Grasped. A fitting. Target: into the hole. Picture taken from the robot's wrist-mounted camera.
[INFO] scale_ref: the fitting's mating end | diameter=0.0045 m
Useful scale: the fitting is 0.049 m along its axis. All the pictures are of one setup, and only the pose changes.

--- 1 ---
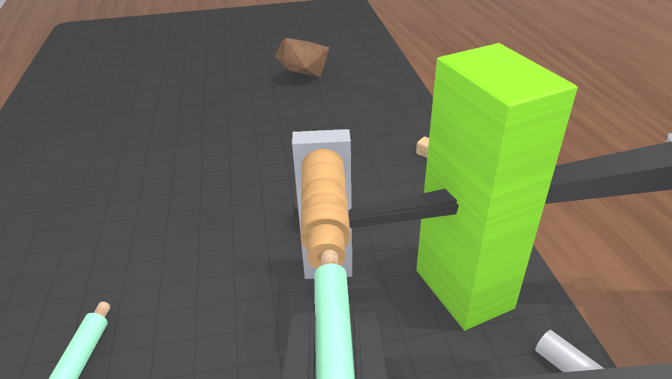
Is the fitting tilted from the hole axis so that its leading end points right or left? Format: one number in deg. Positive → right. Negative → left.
0
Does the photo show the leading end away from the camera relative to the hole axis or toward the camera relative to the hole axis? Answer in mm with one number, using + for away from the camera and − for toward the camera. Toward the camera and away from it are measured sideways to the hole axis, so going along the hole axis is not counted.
-5
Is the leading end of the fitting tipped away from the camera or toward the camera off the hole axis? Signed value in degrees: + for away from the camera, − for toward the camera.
0
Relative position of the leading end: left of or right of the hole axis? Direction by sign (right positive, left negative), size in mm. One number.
1
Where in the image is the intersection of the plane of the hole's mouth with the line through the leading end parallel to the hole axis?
(329, 245)
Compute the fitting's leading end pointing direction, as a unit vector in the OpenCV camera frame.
[-0.04, -0.62, 0.79]

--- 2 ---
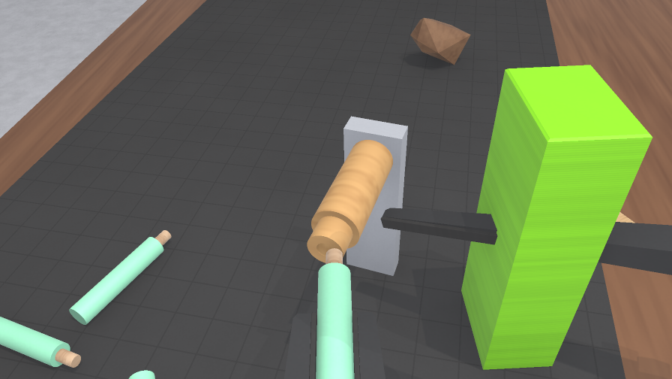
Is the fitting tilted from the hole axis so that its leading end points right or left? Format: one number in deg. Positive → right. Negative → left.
-19
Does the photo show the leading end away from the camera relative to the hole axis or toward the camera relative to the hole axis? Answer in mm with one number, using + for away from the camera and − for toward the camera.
-3
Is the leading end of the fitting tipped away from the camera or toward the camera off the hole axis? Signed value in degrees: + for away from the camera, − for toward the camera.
8
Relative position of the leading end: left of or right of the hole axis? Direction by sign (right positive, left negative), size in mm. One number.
3
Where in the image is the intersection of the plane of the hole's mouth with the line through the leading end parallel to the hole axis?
(336, 249)
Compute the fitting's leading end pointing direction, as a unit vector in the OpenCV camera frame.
[-0.01, -0.64, 0.77]
